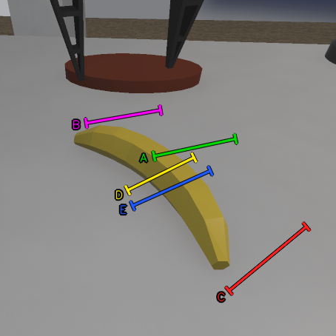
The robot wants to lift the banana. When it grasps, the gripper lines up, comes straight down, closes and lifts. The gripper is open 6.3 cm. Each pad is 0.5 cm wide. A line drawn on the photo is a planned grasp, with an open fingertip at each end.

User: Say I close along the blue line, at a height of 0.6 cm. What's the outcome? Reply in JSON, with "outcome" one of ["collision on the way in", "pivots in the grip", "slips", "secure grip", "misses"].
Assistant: {"outcome": "secure grip"}
